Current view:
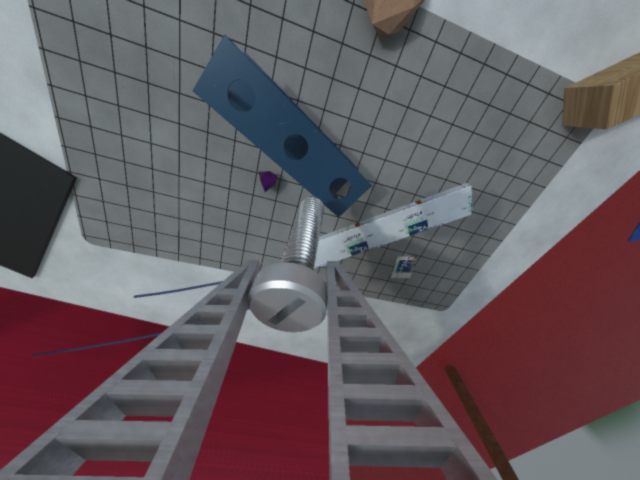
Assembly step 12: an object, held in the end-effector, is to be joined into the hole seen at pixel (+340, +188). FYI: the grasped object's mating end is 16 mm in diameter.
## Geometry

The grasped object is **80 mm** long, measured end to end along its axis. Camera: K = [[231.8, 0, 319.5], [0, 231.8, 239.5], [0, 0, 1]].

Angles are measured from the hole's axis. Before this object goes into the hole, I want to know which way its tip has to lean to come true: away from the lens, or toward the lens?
Away from the lens

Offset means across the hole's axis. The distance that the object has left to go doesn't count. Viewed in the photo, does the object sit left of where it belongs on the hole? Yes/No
Yes

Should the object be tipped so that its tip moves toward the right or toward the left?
Its tip should move toward the left.
